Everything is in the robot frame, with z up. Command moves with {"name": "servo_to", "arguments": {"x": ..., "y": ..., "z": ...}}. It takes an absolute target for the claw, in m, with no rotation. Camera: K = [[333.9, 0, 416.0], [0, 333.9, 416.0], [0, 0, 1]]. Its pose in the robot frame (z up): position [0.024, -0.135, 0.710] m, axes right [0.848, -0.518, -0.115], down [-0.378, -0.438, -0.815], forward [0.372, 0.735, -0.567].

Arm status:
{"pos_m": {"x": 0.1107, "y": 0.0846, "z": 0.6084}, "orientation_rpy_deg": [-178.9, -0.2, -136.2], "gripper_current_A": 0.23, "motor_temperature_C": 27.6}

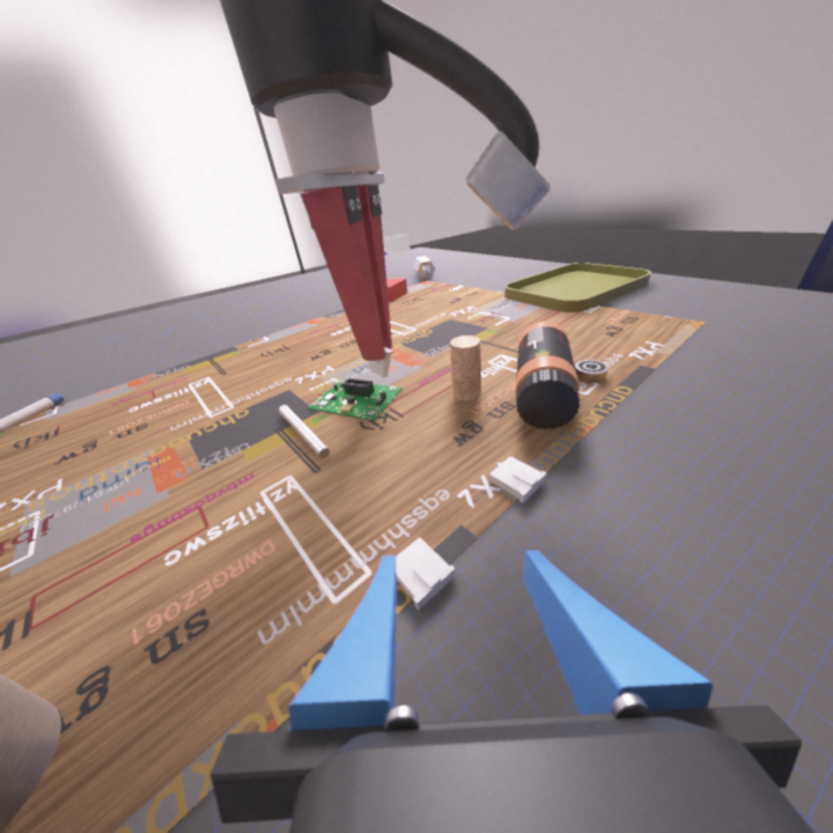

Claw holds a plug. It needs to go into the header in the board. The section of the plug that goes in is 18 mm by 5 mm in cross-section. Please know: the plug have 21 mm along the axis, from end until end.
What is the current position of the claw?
{"x": 0.1107, "y": 0.0846, "z": 0.6084}

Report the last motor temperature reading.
27.6 C

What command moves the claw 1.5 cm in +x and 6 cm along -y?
{"name": "servo_to", "arguments": {"x": 0.1257, "y": 0.0246, "z": 0.6084}}
